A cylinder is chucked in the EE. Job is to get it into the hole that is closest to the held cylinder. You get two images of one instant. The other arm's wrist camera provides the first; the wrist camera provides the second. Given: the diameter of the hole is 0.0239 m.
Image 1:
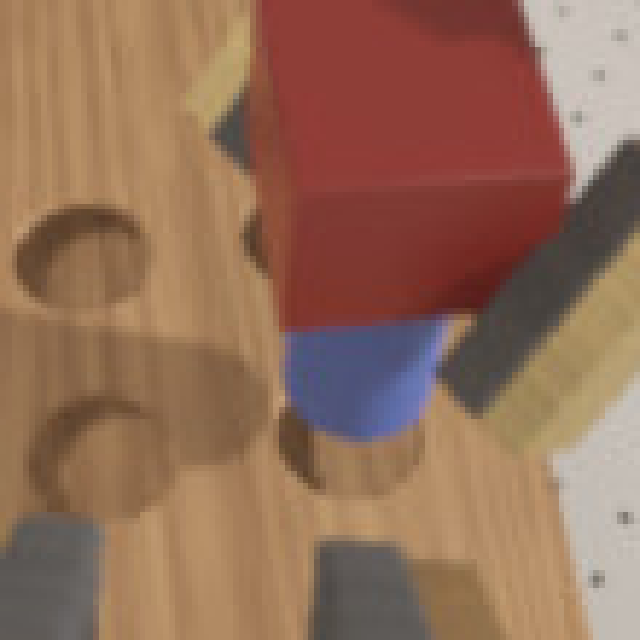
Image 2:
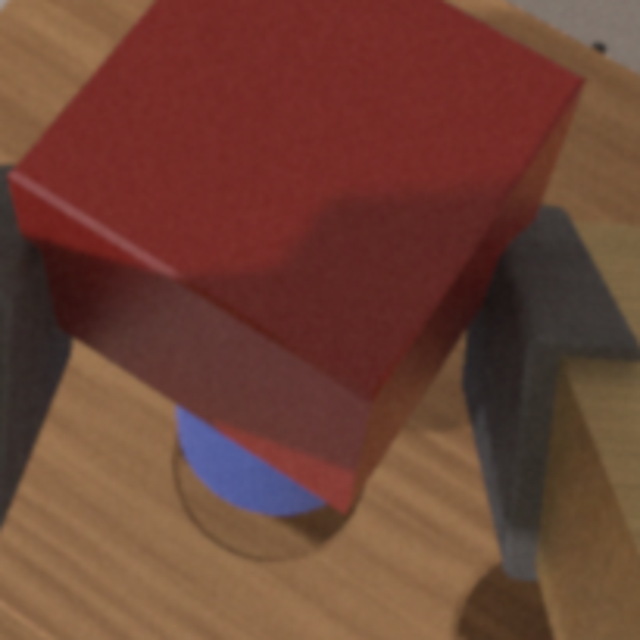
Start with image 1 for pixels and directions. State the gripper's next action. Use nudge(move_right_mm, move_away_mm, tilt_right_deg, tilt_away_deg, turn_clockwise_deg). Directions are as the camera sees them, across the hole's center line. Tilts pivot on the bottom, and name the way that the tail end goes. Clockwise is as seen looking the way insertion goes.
nudge(-0.1, -0.1, 0, 0, 0)
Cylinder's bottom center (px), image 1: [357, 375]
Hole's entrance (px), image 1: [347, 431]
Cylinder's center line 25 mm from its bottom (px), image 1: [373, 285]
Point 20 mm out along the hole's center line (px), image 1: [358, 367]
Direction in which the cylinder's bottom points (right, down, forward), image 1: [-0.03, 0.48, 0.88]
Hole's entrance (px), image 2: [273, 460]
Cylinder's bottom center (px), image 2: [278, 415]
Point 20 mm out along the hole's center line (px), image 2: [279, 407]
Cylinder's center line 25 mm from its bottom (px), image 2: [285, 335]
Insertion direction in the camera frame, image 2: [-0.05, 0.48, 0.87]
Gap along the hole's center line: 1.75 cm
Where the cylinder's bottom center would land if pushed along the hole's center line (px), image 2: [273, 461]
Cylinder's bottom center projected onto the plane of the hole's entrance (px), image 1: [347, 431]
